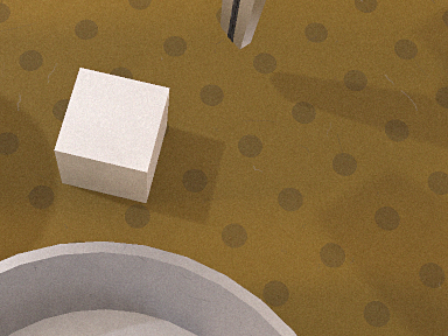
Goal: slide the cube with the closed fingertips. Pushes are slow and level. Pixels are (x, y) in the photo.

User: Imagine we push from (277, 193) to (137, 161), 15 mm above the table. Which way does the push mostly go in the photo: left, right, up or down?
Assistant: left

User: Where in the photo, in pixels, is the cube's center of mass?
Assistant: (114, 137)

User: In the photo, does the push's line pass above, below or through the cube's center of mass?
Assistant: Below it

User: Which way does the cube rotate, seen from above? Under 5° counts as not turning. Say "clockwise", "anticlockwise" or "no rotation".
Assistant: clockwise
